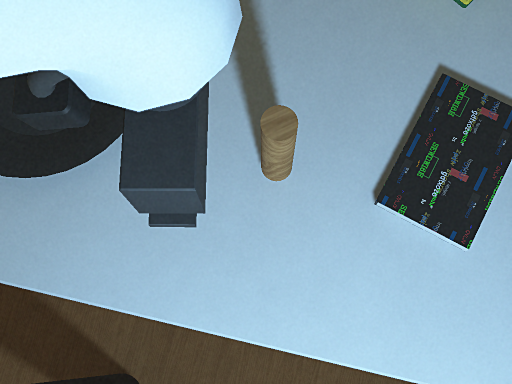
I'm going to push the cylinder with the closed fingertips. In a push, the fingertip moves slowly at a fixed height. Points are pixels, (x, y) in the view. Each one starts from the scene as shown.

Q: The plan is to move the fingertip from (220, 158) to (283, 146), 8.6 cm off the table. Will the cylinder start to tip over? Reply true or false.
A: true

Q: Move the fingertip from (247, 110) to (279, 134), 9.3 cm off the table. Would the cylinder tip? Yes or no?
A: Yes
